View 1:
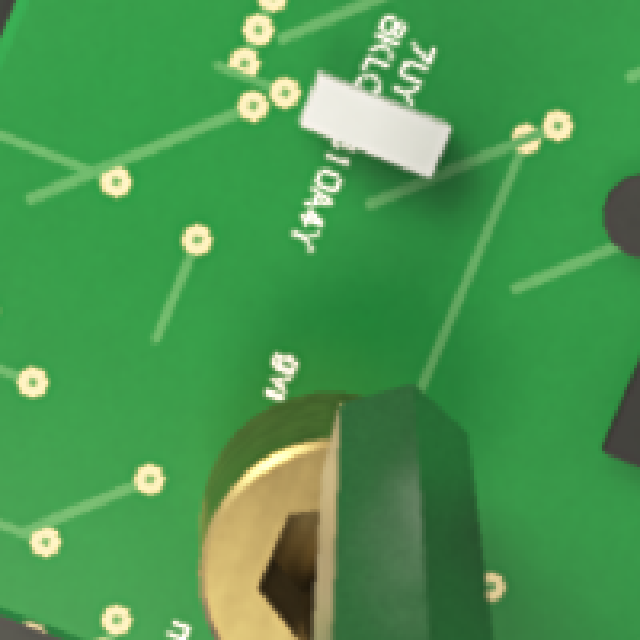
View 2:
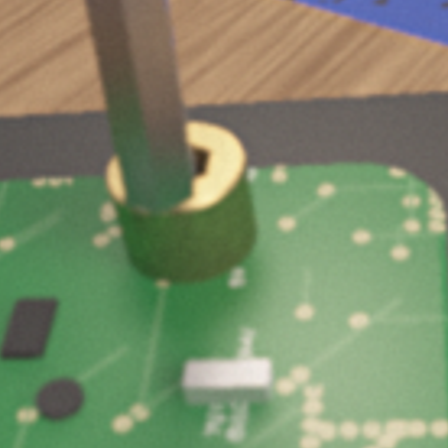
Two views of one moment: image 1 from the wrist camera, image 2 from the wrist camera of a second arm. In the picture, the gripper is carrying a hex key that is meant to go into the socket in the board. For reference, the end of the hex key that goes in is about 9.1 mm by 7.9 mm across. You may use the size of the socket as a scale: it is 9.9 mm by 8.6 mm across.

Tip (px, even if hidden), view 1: [395, 451]
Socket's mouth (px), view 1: [337, 576]
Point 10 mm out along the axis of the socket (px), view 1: [345, 634]
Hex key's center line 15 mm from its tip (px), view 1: [397, 544]
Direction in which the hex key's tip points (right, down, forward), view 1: [-0.01, -0.12, 0.99]
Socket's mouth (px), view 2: [175, 164]
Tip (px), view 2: [161, 194]
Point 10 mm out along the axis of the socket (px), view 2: [159, 95]
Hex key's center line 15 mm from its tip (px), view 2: [141, 77]
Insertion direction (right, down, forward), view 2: [0.11, 0.74, 0.67]
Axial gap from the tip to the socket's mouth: 3.0 mm
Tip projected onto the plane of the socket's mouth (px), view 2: [166, 214]
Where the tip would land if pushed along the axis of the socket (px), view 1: [391, 437]
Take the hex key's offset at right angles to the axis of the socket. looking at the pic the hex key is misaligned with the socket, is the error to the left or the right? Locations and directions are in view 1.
to the right
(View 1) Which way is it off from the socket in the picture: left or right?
Right
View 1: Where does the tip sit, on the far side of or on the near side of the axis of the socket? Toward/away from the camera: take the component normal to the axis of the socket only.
Near side
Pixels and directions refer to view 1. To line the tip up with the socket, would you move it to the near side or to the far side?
Far side
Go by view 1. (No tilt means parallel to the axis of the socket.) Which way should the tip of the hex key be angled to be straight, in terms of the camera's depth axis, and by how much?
Away from the camera, 2.5°
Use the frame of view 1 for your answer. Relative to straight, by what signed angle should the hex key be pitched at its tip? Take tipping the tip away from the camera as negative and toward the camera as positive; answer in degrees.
-2.5°
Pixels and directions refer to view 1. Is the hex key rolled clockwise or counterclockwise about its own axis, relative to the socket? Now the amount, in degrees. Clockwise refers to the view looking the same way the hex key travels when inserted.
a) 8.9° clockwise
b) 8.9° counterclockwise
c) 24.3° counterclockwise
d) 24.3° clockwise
b
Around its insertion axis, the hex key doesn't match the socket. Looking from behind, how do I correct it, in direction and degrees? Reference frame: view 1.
Clockwise by 8.9°
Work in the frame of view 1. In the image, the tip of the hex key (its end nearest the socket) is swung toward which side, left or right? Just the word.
right
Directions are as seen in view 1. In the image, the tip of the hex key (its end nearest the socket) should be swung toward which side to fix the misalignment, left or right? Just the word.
left
